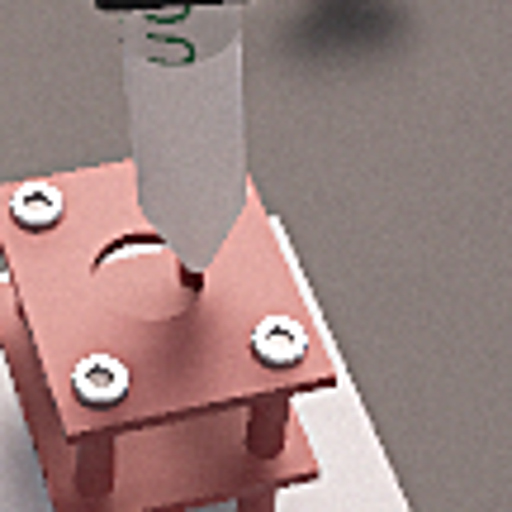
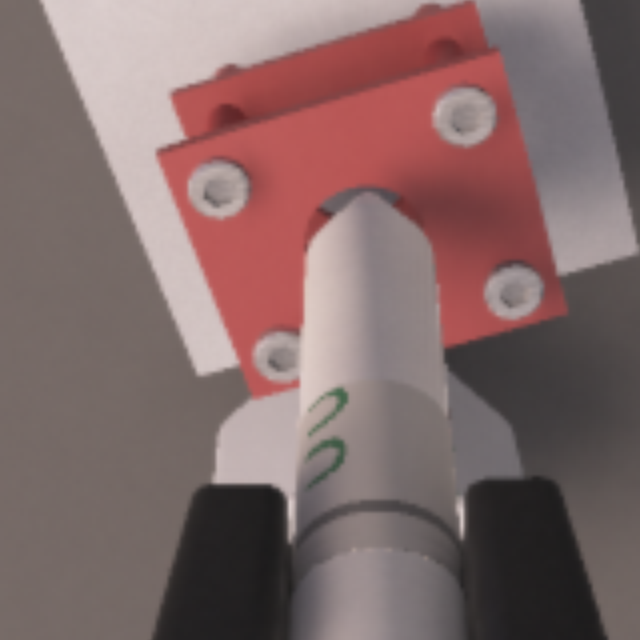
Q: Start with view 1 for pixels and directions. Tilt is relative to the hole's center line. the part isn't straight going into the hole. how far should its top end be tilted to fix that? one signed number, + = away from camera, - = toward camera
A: -2°
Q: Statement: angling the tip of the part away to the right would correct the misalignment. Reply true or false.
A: false
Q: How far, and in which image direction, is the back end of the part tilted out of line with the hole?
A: 7° to the left
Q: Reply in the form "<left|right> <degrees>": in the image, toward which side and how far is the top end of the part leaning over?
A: left 7
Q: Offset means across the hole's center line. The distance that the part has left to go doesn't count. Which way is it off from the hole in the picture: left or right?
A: Right
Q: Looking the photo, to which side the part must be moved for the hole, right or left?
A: Left
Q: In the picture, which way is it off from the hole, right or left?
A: right
